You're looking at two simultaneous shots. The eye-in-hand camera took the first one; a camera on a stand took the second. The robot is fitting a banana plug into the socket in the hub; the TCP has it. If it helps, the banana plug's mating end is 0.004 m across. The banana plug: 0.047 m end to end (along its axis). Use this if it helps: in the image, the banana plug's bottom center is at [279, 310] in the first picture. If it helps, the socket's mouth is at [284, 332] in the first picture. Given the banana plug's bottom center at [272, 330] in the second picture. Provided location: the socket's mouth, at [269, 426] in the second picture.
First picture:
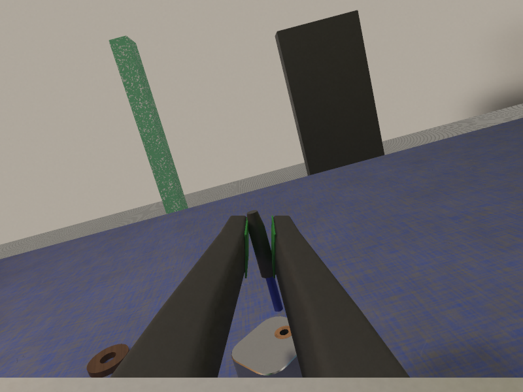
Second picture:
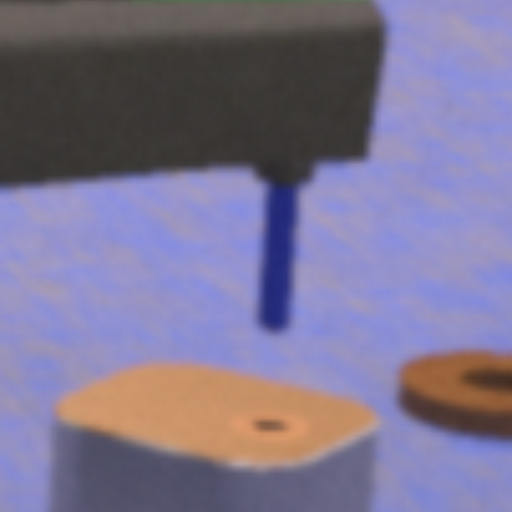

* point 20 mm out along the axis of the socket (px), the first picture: [273, 293]
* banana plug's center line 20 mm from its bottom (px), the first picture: [267, 269]
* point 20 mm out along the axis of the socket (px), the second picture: [281, 258]
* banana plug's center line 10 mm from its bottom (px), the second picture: [278, 245]
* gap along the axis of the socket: 12 mm
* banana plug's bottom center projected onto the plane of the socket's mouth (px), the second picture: [266, 427]
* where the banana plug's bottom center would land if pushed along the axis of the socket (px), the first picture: [285, 332]
